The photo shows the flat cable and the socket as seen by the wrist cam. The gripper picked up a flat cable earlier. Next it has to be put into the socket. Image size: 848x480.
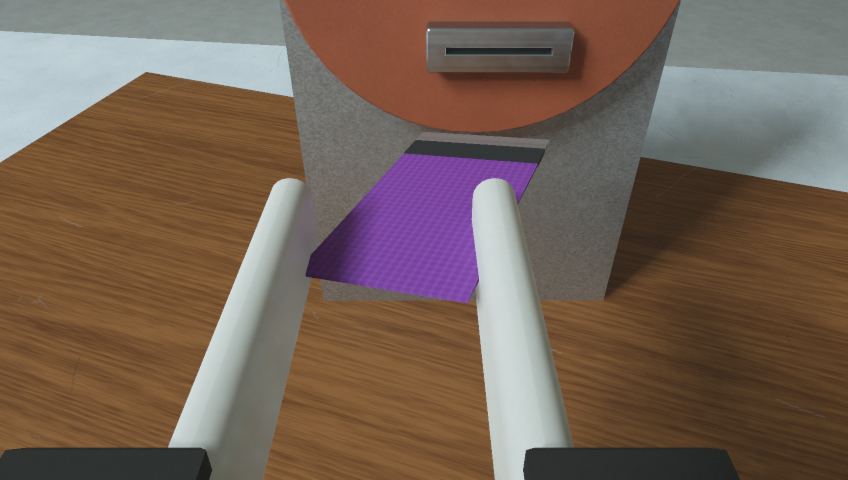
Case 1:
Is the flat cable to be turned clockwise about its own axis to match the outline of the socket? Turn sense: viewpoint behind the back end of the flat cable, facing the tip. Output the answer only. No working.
yes
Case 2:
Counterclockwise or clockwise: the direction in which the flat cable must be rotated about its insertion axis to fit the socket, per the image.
clockwise
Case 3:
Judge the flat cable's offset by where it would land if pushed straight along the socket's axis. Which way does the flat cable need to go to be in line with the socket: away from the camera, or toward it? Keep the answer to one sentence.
It needs to go away from the camera.
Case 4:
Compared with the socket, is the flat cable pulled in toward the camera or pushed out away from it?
Pulled in
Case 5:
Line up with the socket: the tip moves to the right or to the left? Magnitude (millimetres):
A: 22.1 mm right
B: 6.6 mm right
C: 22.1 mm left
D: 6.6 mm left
B
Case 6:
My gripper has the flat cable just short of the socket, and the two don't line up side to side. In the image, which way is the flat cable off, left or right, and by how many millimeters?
Left, 6.6 mm
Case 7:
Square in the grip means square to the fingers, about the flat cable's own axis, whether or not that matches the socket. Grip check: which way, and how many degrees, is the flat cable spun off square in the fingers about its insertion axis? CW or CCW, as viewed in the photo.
CCW 6°
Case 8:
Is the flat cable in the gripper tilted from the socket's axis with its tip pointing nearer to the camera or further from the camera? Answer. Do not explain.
further
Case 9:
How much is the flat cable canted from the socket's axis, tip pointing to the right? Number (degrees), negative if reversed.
+19
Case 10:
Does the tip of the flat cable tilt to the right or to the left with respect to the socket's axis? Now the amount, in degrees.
19° right
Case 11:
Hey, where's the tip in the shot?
(484, 137)
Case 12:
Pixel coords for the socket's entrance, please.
(499, 51)
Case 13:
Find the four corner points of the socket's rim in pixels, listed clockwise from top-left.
(446, 48), (552, 48), (551, 55), (445, 55)
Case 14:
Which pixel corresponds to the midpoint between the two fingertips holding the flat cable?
(393, 219)
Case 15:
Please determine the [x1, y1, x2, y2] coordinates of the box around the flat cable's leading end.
[424, 131, 548, 144]
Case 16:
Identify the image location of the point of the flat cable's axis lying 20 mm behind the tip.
(450, 184)
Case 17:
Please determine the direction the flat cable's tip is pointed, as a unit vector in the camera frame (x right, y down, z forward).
[0.36, -0.53, 0.77]
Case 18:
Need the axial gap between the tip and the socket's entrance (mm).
42.6
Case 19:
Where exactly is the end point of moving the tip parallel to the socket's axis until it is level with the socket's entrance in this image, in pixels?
(471, 49)
